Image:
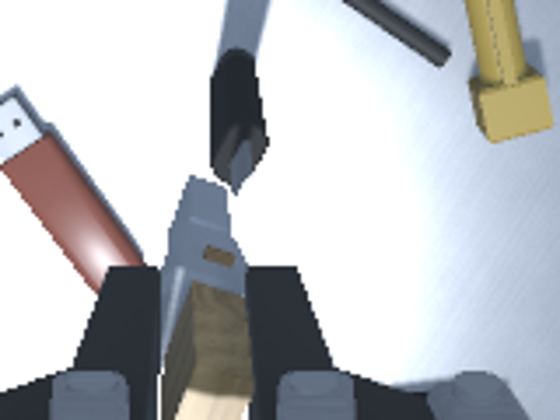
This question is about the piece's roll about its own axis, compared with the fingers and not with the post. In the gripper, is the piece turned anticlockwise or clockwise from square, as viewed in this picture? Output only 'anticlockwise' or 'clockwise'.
clockwise

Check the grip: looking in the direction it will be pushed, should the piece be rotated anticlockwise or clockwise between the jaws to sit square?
It should be rotated anticlockwise between the jaws.

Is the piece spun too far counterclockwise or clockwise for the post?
Counterclockwise

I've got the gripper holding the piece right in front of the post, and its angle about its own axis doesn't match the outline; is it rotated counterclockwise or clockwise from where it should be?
It's rotated 8.5° counterclockwise from where it should be.

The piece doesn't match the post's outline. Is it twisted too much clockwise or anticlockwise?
anticlockwise

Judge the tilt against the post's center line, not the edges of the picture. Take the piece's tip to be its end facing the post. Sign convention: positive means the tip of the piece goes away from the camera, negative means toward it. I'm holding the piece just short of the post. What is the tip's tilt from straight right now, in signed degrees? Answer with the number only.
1.9

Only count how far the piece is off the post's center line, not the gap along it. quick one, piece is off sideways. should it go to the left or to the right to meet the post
to the right

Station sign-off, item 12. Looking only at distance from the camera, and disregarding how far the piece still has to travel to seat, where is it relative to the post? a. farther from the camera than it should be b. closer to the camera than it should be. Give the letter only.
b

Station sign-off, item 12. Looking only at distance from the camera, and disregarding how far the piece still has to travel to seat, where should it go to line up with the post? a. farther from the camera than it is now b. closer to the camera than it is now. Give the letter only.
a

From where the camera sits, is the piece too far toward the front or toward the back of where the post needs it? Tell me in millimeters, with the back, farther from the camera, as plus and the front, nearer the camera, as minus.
-5 mm
